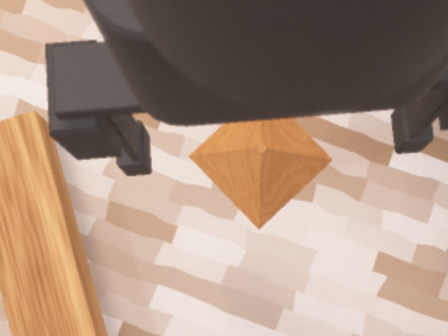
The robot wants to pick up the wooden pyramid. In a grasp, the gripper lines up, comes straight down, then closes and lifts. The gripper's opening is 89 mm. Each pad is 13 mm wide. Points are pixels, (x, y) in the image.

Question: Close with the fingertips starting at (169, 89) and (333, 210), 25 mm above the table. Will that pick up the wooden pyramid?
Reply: No.
